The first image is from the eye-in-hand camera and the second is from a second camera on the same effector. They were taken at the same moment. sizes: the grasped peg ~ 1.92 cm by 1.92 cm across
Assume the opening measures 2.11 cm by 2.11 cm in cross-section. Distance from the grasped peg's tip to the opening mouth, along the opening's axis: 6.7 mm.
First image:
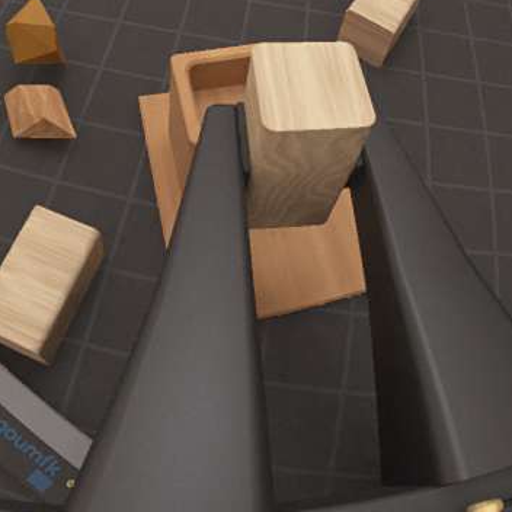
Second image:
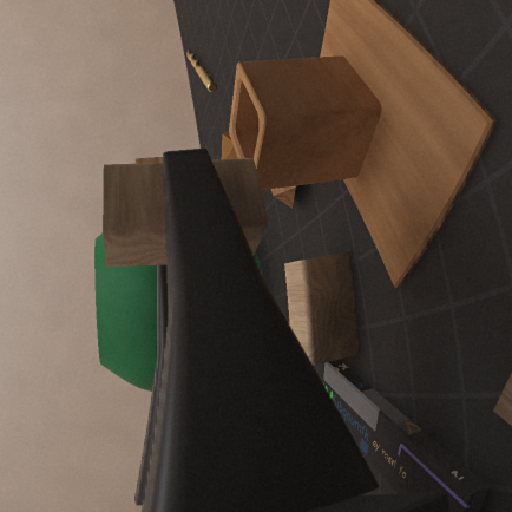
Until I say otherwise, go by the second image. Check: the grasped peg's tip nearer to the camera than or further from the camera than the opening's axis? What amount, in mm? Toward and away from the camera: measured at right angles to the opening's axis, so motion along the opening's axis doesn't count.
nearer, 24.2 mm
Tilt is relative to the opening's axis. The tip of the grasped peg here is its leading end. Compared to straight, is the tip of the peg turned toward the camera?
Yes
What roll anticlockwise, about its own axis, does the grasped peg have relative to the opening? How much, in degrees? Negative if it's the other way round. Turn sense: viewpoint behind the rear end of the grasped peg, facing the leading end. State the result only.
-9
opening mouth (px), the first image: (234, 89)
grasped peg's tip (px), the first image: (279, 188)
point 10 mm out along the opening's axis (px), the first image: (238, 64)
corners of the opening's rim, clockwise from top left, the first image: (185, 63), (262, 52), (285, 116), (202, 129)
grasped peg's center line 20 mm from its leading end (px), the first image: (296, 136)
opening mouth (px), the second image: (244, 126)
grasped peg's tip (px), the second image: (252, 209)
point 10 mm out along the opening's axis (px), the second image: (212, 128)
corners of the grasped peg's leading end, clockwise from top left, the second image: (252, 154), (268, 223), (250, 261), (239, 197)
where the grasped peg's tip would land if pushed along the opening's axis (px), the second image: (277, 206)
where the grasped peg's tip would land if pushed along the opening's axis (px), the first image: (274, 201)
